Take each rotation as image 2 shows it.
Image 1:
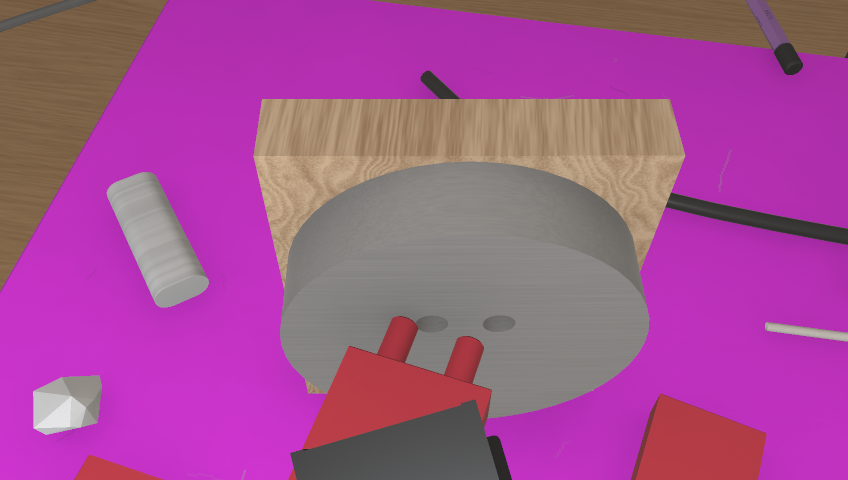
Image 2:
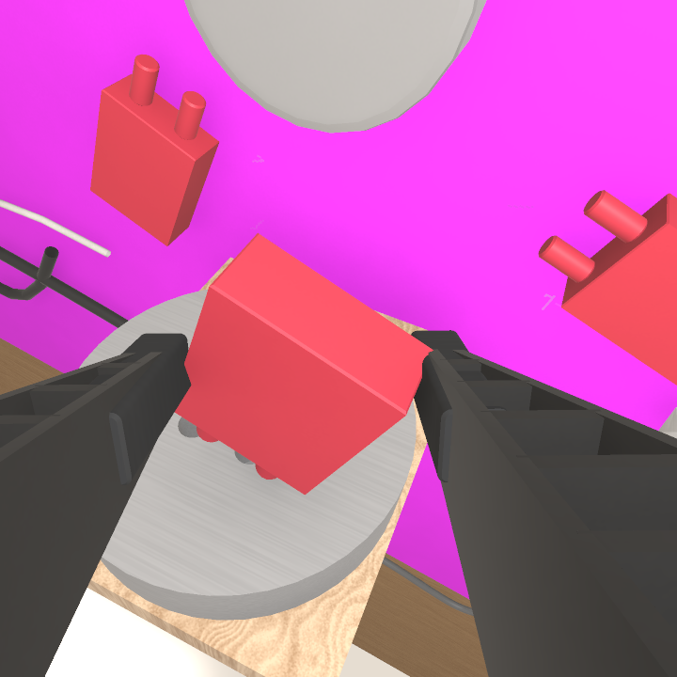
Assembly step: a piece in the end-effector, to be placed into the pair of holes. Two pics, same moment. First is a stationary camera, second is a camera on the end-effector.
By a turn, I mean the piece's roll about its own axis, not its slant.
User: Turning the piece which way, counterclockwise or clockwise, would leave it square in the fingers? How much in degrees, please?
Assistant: counterclockwise, 26°

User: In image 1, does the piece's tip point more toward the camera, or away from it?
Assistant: away

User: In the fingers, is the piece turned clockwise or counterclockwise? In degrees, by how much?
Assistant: clockwise, 26°
